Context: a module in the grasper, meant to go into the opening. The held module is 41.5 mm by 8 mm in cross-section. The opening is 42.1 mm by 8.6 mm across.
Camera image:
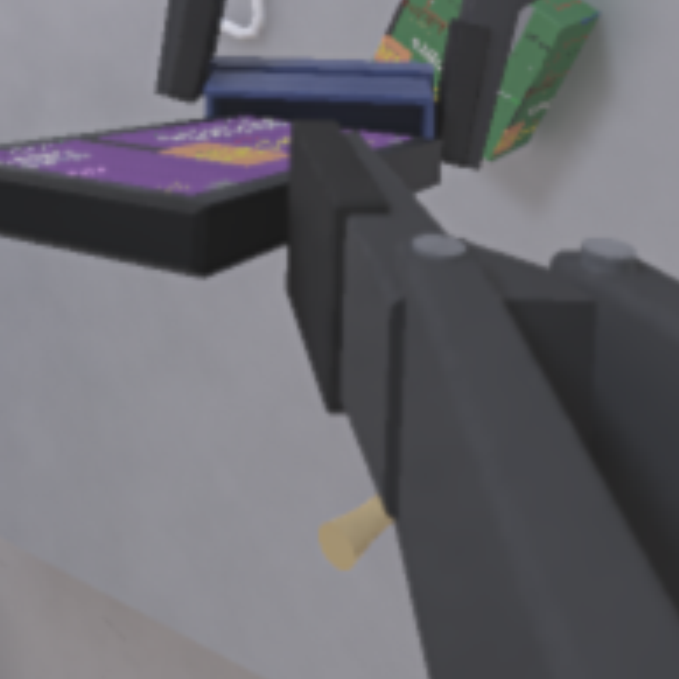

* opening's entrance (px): (316, 121)
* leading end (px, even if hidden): (334, 146)
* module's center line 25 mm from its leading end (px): (284, 158)
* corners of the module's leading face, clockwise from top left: (242, 119), (437, 144), (436, 176), (240, 148)
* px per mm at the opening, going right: 5.1
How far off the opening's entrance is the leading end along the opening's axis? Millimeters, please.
Hard to tell when looking along the axis: about 0 to 22 mm. A side view would settle it.
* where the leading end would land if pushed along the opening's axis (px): (335, 135)
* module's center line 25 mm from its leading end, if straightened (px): (333, 187)
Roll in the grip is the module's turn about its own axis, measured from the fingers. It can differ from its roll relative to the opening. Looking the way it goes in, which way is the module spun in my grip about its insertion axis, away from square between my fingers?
Clockwise
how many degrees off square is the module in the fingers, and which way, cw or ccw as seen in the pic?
3° cw
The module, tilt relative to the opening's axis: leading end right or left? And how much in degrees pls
19 degrees right
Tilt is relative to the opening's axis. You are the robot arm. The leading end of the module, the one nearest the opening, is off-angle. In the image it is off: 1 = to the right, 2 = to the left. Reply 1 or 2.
1
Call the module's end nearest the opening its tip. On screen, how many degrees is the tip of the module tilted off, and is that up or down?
9°, down
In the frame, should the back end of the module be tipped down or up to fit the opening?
down
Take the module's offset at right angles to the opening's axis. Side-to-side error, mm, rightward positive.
3.6 mm
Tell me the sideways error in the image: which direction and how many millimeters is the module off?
Right, 3.6 mm
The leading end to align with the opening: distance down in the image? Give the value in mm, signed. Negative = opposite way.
-2.6
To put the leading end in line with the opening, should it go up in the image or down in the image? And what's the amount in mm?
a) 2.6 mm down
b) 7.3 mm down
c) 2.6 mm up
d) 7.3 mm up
c
